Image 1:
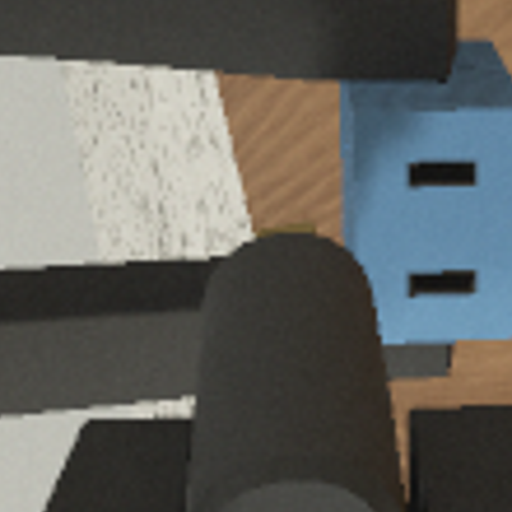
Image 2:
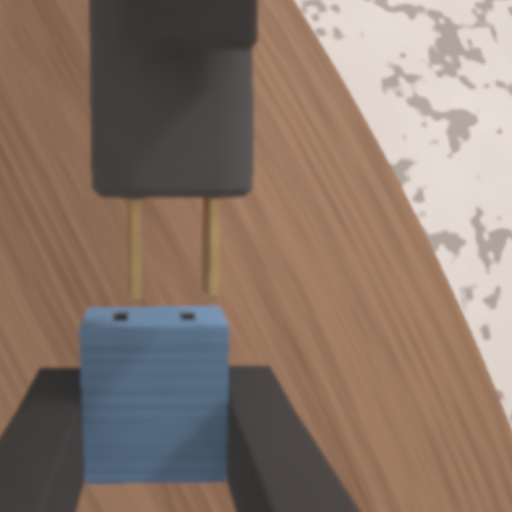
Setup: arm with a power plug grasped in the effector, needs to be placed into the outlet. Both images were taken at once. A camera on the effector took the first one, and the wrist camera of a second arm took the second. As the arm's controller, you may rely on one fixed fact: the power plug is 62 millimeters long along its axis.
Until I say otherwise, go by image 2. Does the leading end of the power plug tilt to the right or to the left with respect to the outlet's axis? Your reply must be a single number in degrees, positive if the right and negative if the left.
-1

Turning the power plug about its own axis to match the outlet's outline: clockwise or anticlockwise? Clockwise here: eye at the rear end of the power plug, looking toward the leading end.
clockwise

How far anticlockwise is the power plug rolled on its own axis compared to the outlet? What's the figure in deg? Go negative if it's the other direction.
8

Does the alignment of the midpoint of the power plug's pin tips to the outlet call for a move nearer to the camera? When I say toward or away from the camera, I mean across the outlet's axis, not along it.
no

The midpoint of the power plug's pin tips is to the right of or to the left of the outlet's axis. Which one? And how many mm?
right, 3.4 mm

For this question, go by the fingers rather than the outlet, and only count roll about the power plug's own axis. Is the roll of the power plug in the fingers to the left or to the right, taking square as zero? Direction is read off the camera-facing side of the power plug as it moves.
right

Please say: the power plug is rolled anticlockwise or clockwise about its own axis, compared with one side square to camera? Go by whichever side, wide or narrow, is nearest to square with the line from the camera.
anticlockwise
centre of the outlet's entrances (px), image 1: (442, 229)
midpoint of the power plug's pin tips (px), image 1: (296, 285)
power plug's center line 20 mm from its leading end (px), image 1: (299, 368)
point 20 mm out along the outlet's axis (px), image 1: (465, 300)
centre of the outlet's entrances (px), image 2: (153, 316)
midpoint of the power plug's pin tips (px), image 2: (172, 296)
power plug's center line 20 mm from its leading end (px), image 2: (172, 175)
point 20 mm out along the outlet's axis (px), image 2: (152, 210)
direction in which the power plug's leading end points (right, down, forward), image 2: [0.01, 0.96, 0.27]
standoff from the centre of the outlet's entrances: 6.7 mm
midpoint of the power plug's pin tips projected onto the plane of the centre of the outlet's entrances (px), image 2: (173, 335)
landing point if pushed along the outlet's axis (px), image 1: (294, 262)
